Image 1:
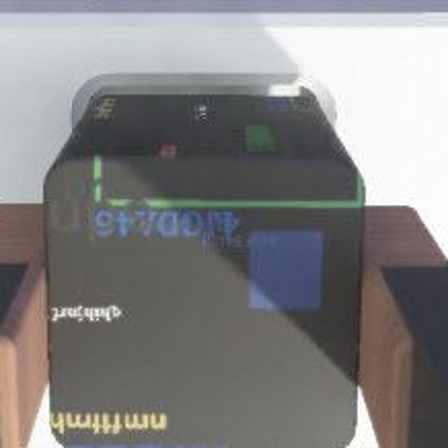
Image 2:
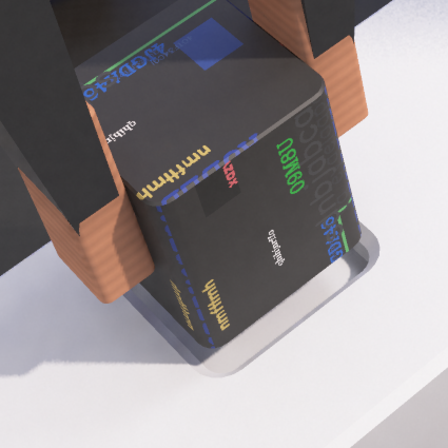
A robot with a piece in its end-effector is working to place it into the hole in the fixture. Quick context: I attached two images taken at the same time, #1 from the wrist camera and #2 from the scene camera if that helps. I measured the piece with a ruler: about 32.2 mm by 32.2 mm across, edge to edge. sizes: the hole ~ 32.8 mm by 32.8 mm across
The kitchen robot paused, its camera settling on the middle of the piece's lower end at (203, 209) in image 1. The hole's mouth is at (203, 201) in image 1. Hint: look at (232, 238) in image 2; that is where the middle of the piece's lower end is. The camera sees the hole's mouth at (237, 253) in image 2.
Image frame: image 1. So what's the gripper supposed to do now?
It's lined up and straight, so guide it straight in.
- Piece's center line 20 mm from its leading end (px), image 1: (203, 257)
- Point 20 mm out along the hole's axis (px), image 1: (203, 250)
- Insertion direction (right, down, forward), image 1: [0.02, -0.21, 0.98]
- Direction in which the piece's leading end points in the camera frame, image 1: [0.02, -0.19, 0.98]
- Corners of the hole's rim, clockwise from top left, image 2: (100, 254), (255, 143), (376, 251), (217, 375)
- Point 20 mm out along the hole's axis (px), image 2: (212, 178)
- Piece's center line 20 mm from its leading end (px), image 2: (205, 160)
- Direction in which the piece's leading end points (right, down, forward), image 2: [0.13, 0.65, 0.75]
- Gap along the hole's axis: 4 mm
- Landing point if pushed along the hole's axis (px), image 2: (236, 252)
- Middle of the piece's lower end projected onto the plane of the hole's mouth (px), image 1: (203, 201)

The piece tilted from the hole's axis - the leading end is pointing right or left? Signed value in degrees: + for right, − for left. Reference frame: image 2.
0
